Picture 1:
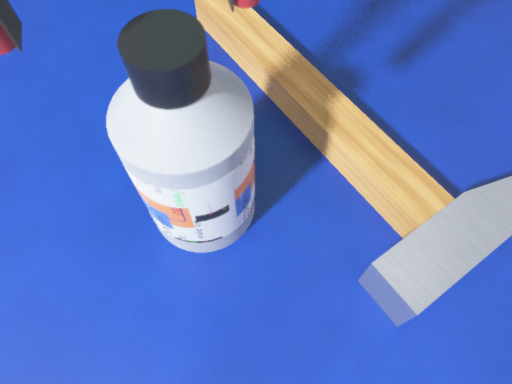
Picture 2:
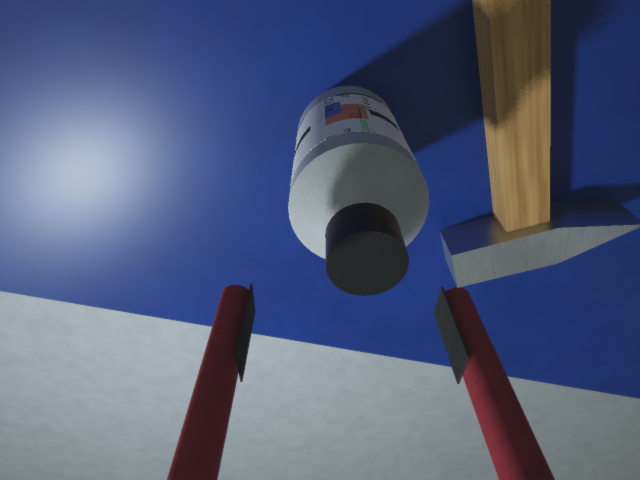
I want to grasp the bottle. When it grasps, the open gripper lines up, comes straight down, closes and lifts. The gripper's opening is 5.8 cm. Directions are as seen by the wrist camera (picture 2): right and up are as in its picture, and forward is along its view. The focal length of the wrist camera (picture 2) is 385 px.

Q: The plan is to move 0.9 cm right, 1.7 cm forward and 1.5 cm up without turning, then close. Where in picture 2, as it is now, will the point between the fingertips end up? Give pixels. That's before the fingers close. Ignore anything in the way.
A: (366, 249)

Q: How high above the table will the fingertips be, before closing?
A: 11.0 cm

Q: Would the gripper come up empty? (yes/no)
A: no
